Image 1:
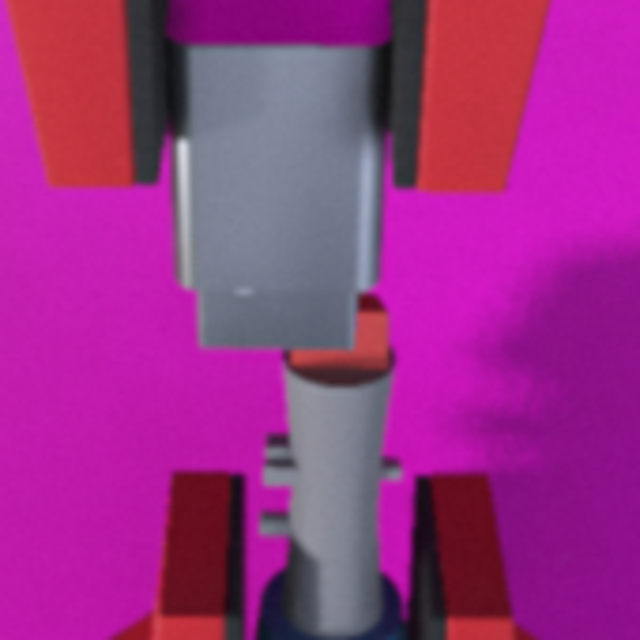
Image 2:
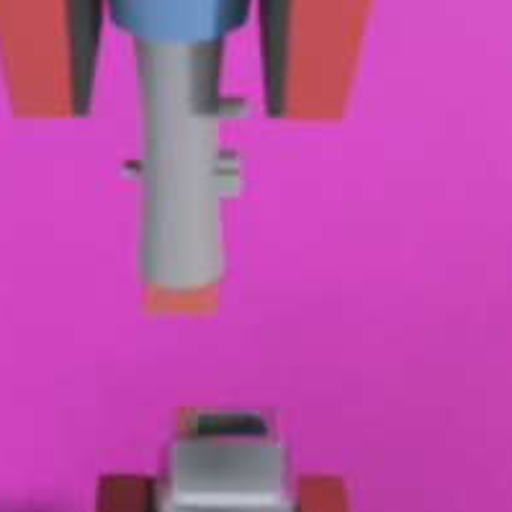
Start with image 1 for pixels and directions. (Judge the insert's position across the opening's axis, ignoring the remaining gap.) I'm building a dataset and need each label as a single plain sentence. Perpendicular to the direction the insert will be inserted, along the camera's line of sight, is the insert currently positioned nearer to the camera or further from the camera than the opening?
It is positioned further from the camera.
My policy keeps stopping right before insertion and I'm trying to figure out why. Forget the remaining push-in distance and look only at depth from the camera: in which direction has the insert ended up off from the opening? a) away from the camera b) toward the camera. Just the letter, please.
a
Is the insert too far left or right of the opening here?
right
